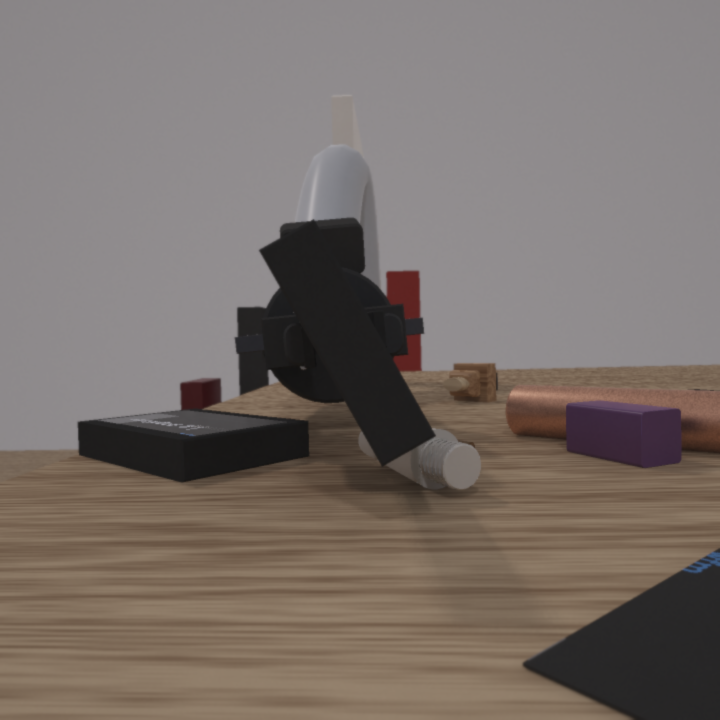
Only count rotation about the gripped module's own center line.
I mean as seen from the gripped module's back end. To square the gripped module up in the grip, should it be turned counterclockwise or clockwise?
Counterclockwise
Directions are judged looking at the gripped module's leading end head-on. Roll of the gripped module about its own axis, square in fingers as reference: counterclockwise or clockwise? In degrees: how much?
Counterclockwise, 23°
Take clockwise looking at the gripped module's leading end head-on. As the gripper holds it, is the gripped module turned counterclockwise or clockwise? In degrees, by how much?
Counterclockwise, 23°
